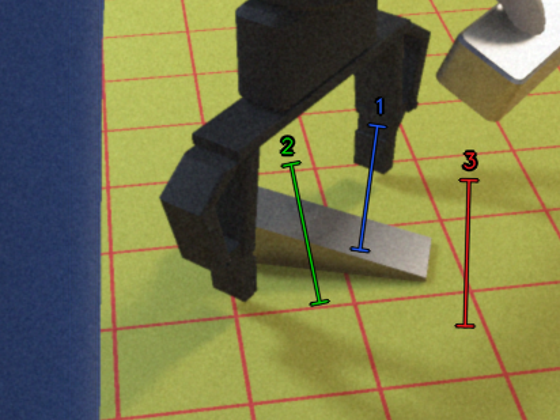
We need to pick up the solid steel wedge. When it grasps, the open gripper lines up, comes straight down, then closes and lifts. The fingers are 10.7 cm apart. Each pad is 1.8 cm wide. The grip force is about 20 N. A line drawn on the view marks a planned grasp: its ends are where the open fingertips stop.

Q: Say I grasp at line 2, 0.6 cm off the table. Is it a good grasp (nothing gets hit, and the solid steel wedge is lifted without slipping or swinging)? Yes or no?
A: Yes
